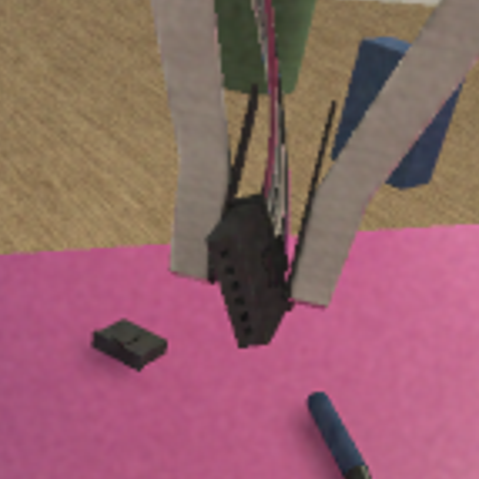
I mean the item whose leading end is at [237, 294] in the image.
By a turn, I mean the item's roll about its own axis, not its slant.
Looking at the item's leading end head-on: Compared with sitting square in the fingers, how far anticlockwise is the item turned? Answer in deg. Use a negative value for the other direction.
28

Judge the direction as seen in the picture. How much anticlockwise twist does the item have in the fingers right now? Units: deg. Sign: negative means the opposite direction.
28

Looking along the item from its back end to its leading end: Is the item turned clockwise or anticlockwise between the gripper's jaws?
Clockwise
